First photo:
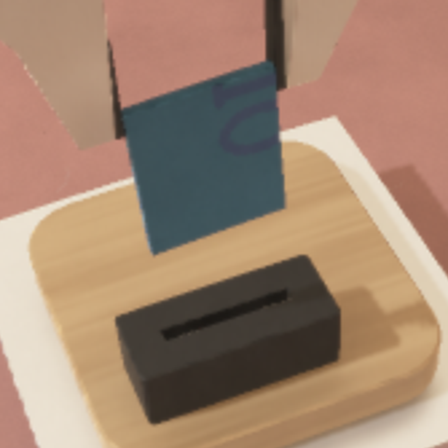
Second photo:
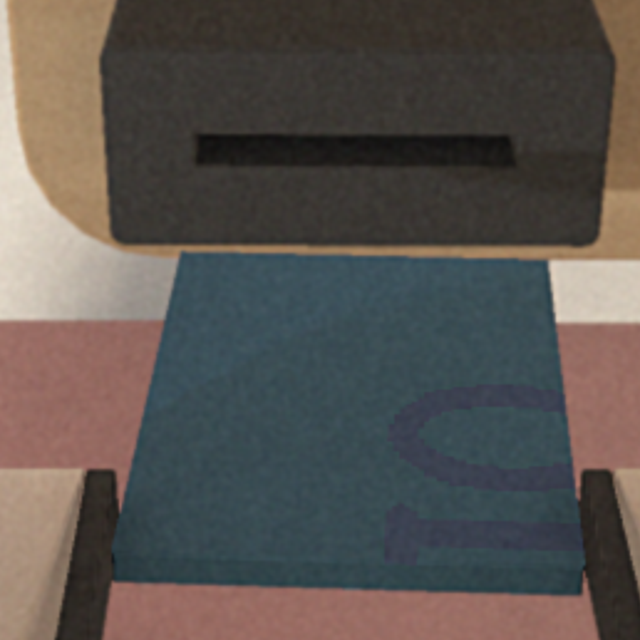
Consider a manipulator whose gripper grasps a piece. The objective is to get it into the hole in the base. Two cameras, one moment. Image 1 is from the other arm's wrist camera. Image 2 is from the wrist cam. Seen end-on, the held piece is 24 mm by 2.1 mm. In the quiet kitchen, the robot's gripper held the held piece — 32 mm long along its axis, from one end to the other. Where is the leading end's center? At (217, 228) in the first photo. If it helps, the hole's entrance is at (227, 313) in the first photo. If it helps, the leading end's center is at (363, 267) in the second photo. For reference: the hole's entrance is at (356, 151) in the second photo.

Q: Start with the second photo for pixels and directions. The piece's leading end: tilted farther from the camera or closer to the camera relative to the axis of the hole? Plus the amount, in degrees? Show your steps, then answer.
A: Leading end at (363, 267)
30 mm back along its center line: (347, 551)
If it were straight, that would be at (375, 536)
The difference has a component of 14.8 px farther from the camera
At about 15.73 px/mm, that's 14.8 / 15.73 = 0.9 mm
Its back end leans asin(0.9 / 30) = 2° that way, so its leading end points closer to the camera
=> closer, 2°

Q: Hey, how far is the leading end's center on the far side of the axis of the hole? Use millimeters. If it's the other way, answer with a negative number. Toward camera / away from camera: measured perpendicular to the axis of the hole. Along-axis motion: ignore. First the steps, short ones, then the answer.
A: The second photo: leading end at (363, 267), hole at (356, 151)
The first photo: leading end at (217, 228), hole at (227, 313)
Let g be the gap along the axis, d the offset away from the second photo's camera, and s the offset to the right in the second photo
s ≈ 0.1 mm
In the second photo it looks 7.6 mm out along the axis: 0.4 g + 0.92 d = 7.6
In the first photo it looks 14.4 mm out along the axis: 0.65 g - 0.71 d + 0.27 s = 14.4
Solving: g = 21.1 mm, d = -0.9 mm
=> -0.9

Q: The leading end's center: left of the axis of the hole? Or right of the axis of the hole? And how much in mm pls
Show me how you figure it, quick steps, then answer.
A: Leading end at (363, 267), hole at (356, 151)
Gap along the axis ≈ 21.0 mm
Pushed straight in, it lands at (357, 139)
Its miss has a component of 1.9 px right
Scale that way ≈ 13.22 px/mm
Offset = 1.9 / 13.22 = 0.1 mm
=> right, 0.1 mm

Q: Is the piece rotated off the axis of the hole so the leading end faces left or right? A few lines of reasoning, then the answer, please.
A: Leading end at (363, 267)
30 mm back along its center line: (347, 551)
If it were straight, that would be at (375, 536)
The difference has a component of 28.7 px left
At about 19.4 px/mm, that's 28.7 / 19.4 = 1.5 mm
Its back end leans asin(1.5 / 30) = 3° that way, so its leading end points right
=> right

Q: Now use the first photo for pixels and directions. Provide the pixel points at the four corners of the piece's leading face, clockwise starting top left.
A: (148, 248), (281, 200), (286, 208), (153, 257)

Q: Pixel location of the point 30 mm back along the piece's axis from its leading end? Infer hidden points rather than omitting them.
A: (198, 96)

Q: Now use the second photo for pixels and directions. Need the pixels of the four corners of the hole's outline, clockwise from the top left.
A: (194, 135), (518, 136), (516, 168), (195, 166)

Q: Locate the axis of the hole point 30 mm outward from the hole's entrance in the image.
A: (365, 349)

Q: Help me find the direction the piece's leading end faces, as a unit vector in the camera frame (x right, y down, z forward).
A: [0.05, -0.55, 0.83]

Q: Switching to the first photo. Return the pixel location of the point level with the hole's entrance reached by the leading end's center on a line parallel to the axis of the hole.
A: (225, 309)
